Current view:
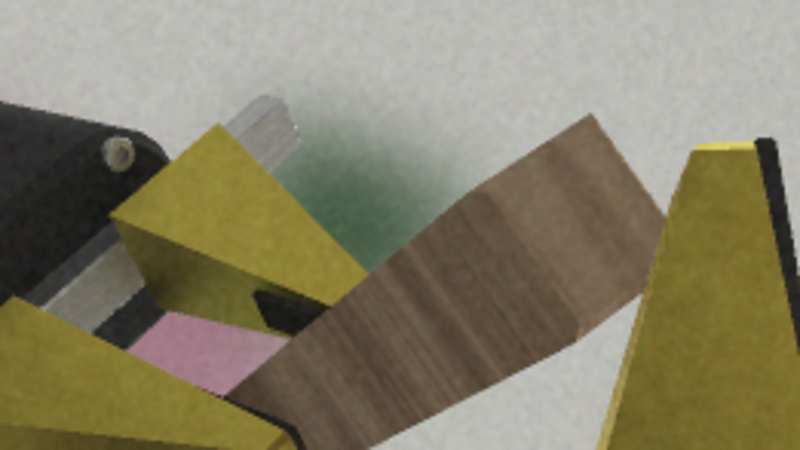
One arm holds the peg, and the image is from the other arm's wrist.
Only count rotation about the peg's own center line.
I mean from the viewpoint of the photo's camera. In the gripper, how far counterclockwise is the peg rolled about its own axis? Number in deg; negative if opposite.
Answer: -11
